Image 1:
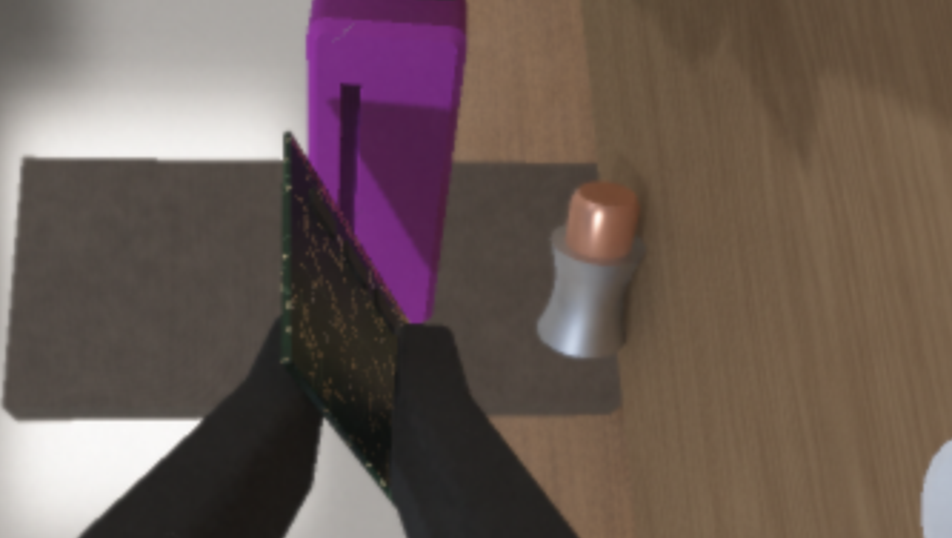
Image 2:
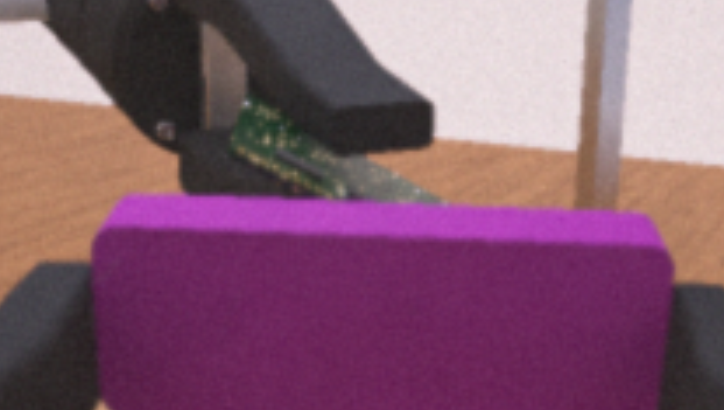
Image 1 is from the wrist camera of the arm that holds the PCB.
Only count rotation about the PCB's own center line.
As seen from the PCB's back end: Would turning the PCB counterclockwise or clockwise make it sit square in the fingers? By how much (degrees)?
28.0° clockwise
